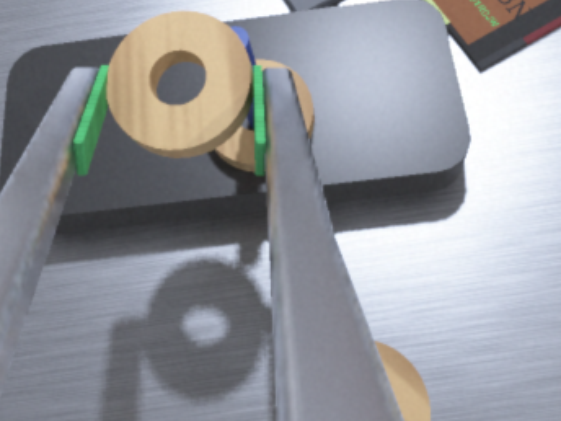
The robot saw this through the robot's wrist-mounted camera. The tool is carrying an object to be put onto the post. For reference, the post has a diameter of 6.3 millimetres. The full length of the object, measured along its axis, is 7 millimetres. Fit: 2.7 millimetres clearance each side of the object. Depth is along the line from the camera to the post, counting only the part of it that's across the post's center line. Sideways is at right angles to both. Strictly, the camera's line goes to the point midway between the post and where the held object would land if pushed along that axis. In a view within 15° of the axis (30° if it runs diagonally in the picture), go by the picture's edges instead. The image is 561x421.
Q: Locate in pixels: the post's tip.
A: (234, 39)

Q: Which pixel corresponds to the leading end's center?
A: (184, 88)

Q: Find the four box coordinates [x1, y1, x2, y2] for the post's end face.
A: [219, 26, 248, 52]

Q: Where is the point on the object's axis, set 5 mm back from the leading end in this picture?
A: (179, 80)

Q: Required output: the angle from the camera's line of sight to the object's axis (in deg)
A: 23 degrees

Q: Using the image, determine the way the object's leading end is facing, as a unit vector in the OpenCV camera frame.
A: [0.14, 0.42, 0.90]

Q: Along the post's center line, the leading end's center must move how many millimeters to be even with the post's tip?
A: 3.1 mm

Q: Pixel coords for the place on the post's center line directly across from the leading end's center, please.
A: (232, 32)

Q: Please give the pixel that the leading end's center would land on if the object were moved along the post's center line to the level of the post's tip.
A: (187, 94)

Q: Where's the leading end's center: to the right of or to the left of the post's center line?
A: left

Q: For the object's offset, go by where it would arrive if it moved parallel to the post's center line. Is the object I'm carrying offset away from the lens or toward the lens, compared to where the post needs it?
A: It's offset toward the lens.

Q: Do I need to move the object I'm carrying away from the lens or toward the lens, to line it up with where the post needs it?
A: I need to move it away from the lens.

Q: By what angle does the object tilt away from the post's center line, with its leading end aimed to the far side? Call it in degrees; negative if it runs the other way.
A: 4

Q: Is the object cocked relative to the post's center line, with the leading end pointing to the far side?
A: yes

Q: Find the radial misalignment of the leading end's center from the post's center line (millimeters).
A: 15.8 mm
